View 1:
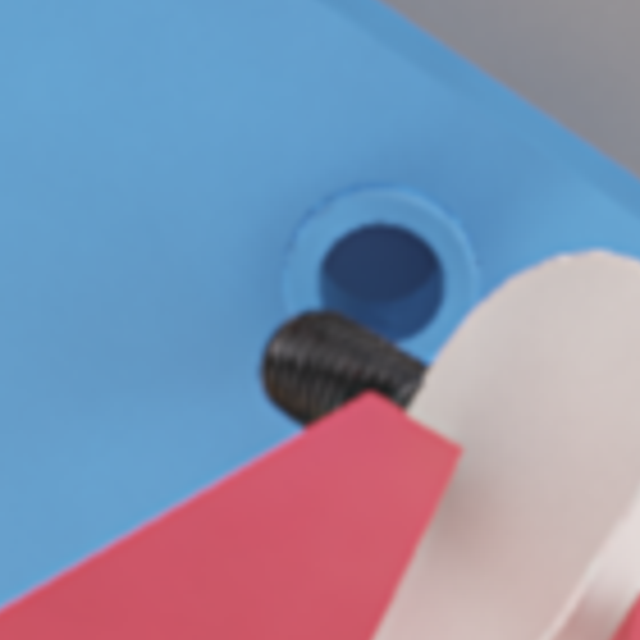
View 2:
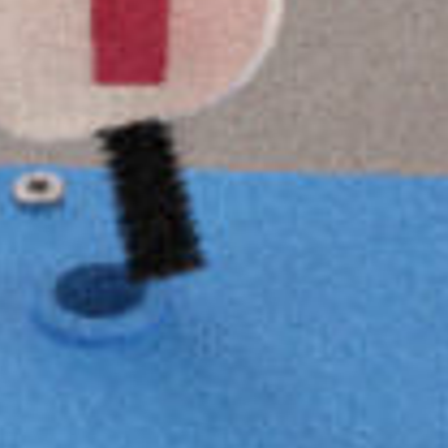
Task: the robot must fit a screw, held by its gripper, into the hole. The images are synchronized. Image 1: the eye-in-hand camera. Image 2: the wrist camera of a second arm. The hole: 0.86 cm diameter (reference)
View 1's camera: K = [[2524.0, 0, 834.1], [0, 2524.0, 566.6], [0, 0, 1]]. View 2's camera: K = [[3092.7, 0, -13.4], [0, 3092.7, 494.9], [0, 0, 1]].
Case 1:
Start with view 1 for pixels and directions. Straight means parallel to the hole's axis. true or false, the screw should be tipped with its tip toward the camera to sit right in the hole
false
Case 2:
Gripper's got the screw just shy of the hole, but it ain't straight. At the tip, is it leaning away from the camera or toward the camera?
Toward
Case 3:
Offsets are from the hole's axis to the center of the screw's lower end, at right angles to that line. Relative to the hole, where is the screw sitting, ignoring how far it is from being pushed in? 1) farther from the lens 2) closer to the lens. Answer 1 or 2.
1
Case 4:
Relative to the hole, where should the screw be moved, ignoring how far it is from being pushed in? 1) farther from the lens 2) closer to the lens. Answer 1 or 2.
2
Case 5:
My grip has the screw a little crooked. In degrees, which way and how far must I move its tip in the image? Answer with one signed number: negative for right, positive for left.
-31.9°
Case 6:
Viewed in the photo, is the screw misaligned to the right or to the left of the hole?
Left
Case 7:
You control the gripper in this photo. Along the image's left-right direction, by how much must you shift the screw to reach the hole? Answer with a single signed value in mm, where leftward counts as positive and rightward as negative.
-4.9 mm
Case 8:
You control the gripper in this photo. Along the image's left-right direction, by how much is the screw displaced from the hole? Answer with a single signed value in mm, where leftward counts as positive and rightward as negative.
+4.9 mm
